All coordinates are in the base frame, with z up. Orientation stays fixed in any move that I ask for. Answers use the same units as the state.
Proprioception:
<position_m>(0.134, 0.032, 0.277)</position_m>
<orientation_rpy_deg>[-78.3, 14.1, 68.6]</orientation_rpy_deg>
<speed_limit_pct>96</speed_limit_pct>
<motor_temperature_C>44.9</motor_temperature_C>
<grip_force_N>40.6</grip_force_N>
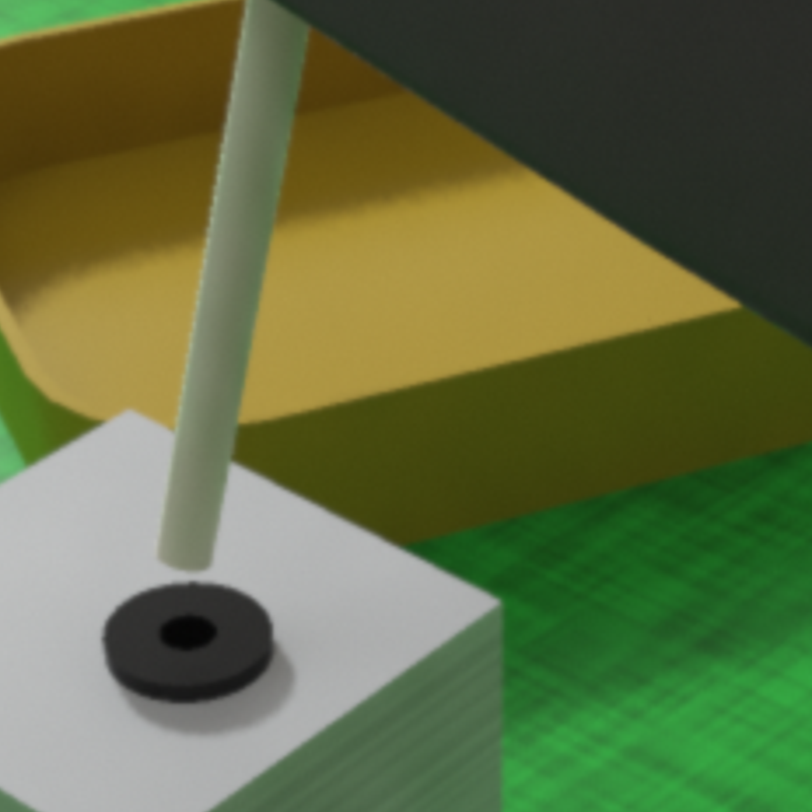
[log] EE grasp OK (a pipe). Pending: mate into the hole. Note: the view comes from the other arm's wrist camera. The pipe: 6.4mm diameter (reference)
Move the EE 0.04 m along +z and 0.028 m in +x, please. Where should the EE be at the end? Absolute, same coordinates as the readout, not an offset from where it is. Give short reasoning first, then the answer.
Now at (0.134, 0.032, 0.277)
Move by (0.028, 0.000, 0.040)
x: 0.134 + 0.028 = 0.162
y: 0.032 + 0.000 = 0.032
z: 0.277 + 0.040 = 0.317
Answer: (0.162, 0.032, 0.317)
